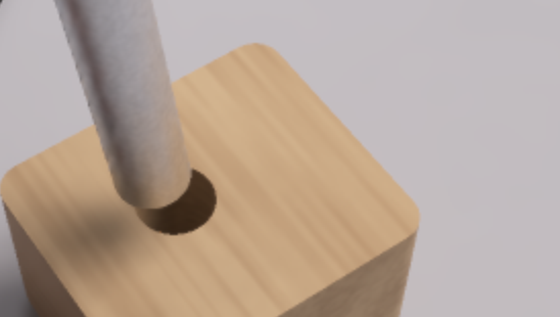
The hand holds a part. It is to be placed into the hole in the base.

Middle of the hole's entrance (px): (175, 199)
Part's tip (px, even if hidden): (153, 180)
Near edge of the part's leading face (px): (155, 206)
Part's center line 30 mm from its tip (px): (110, 26)
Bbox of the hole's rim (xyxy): [133, 165, 216, 234]
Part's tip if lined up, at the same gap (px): (172, 155)
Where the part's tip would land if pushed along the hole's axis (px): (157, 224)
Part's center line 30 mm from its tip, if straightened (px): (139, 18)
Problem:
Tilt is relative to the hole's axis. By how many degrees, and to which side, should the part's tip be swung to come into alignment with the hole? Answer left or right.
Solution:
6 degrees, left
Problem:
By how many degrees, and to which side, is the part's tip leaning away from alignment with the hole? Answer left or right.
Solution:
6 degrees, right
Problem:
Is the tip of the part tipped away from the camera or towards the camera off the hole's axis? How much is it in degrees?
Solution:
Away, 1°
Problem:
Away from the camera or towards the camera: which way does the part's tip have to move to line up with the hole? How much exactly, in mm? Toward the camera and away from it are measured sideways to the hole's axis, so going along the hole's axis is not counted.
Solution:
Away, 3.6 mm
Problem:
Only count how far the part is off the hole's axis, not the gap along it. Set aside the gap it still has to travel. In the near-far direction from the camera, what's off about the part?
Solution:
It's too near the camera.
